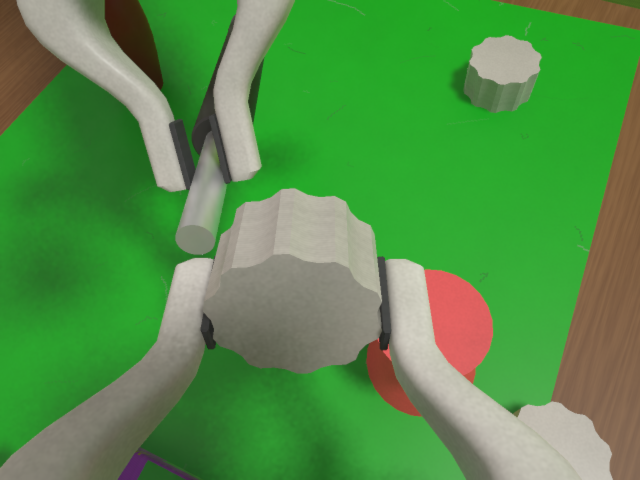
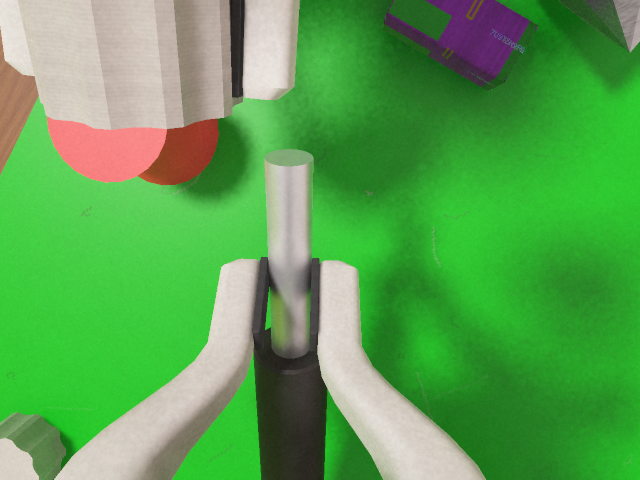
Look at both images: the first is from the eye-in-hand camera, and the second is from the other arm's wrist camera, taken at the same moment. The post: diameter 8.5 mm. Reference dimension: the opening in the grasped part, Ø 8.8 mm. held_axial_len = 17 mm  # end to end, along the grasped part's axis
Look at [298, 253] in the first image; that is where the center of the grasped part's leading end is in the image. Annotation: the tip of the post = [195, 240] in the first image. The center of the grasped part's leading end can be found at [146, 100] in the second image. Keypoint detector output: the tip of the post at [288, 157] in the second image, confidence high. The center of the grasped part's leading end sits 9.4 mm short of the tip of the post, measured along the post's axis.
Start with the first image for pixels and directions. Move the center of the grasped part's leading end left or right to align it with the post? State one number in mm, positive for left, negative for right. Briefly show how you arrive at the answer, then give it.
Leading end at [298, 253], post at [195, 240]
Gap along the axis ≈ 9.4 mm
Pushed straight on, it lands at [299, 223]
Its miss has a component of 100.6 px right
Scale that way ≈ 4.7 px/mm
Offset = 100.6 / 4.7 = 21.4 mm
=> 21.4
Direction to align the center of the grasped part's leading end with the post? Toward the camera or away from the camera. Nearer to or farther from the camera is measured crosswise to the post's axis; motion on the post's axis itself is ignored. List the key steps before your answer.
The first image: leading end at [298, 253], post at [195, 240]
The second image: leading end at [146, 100], post at [288, 157]
Let g be the gap along the axis, d the offset away from the first image's camera, and s the offset to the right in the first image
s ≈ 21.4 mm
In the first image it looks -2.4 mm out along the axis: 0.67 g + 0.73 d - 0.11 s = -2.4
In the second image it looks 9.2 mm out along the axis: 0.94 g + 0.31 d + 0.15 s = 9.2
Solving: g = 9.2 mm, d = -8.5 mm
=> Away
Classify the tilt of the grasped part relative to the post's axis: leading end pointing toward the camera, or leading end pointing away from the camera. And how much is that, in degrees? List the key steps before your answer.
If it were straight, the grasped part would be seen about 42° from end-on
It's seen about 42° from end-on
Its rear end leans 42 - 42 = 0°
=> 0°
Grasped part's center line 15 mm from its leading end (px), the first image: [294, 310]
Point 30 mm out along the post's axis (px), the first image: [165, 353]
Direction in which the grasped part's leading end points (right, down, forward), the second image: [-0.06, 0.86, 0.50]
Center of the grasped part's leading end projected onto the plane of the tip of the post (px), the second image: [155, 155]
